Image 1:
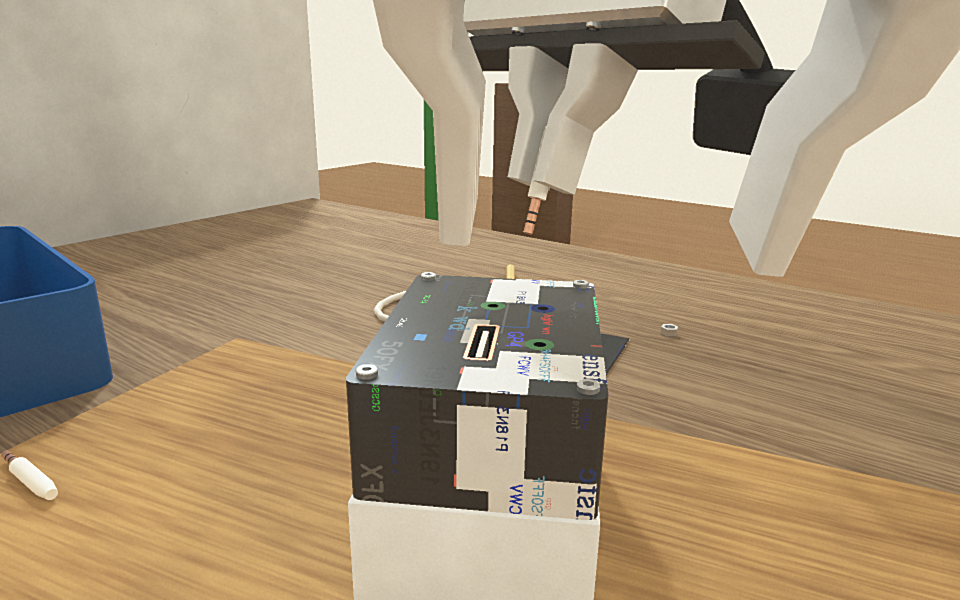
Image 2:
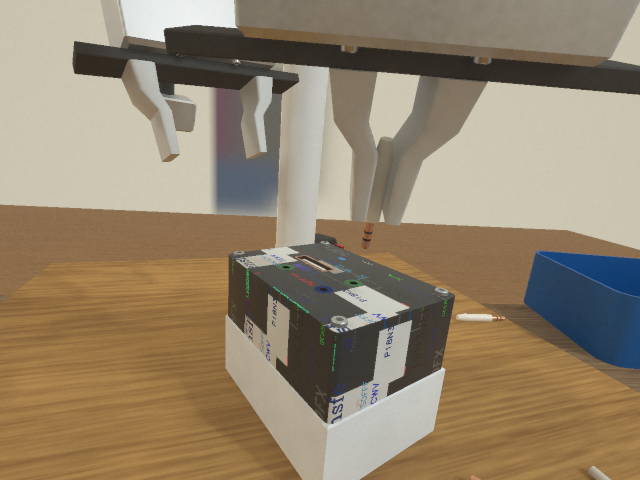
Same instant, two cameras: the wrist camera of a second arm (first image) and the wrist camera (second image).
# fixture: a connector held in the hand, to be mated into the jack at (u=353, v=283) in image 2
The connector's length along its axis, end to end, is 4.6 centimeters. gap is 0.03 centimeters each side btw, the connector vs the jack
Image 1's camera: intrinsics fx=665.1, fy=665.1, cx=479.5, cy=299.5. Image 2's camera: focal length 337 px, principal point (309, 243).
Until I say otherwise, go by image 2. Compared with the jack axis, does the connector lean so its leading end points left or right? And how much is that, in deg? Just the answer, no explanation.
4° left

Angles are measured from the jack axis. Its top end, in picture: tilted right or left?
right

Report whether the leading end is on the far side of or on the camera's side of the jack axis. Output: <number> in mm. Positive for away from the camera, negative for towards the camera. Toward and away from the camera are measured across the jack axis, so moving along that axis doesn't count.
-19.3

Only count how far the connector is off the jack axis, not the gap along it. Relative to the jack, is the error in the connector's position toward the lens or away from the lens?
Toward the lens

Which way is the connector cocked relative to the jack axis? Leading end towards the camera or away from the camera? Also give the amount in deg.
20° away

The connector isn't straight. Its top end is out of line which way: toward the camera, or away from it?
toward
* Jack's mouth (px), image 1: (493, 305)
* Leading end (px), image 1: (527, 234)
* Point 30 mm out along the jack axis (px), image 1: (494, 226)
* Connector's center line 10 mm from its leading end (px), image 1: (534, 208)
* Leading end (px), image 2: (365, 247)
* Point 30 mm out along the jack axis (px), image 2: (359, 223)
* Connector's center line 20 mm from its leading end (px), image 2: (373, 205)
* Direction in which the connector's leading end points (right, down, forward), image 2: [-0.07, 0.81, 0.58]
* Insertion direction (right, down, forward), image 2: [-0.06, 0.96, 0.26]
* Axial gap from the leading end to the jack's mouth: 23.9 mm
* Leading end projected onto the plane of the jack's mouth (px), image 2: (359, 299)
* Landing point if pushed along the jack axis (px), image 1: (525, 293)
